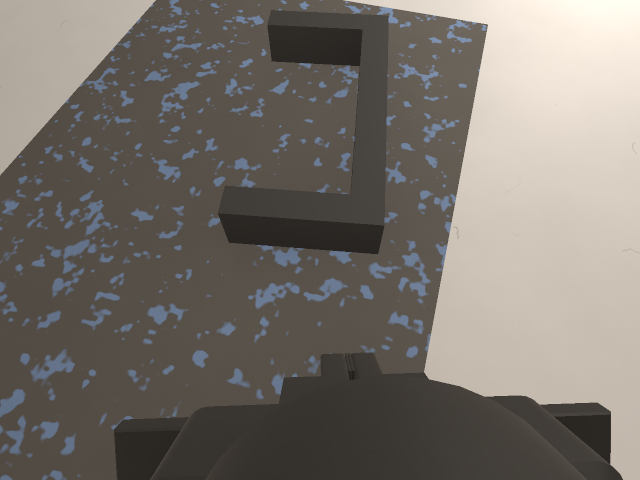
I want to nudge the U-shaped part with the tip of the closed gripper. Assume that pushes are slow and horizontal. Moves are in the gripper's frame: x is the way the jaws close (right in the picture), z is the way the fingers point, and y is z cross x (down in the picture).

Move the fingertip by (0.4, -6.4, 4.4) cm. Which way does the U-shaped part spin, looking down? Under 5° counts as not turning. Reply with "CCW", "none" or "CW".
none

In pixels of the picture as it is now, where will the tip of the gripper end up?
(345, 205)

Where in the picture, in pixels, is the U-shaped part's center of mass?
(341, 117)
